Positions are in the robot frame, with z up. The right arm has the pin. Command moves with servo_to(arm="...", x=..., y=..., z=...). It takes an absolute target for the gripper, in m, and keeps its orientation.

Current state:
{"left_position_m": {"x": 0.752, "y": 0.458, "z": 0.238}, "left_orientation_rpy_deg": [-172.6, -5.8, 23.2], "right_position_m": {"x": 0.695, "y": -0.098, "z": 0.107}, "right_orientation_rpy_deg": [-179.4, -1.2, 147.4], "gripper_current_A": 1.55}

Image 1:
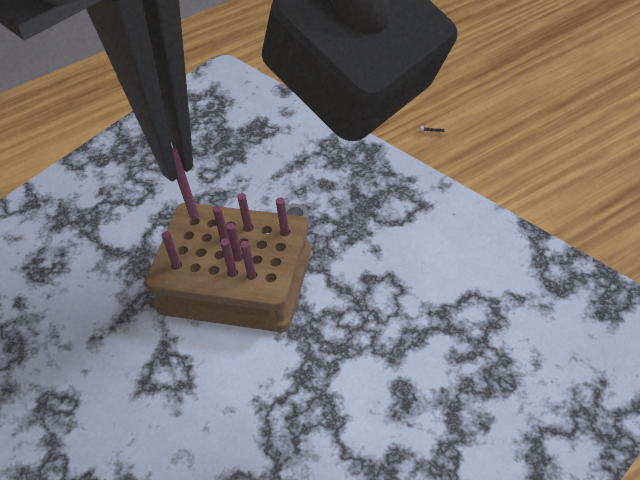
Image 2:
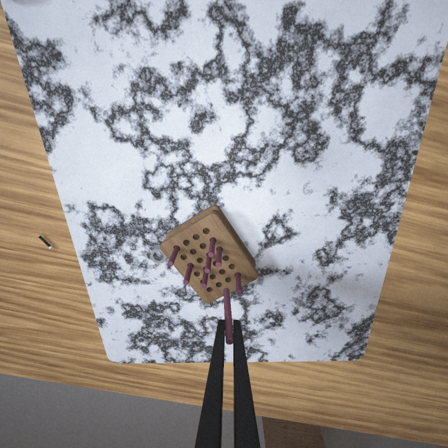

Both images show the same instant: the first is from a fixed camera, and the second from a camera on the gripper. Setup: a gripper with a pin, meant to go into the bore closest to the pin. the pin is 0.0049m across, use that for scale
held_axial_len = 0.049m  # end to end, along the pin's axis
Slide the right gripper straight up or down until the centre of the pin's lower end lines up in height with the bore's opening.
servo_to(arm="right", x=0.695, y=-0.098, z=0.062)
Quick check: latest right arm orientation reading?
[-179.4, -1.2, 147.4]
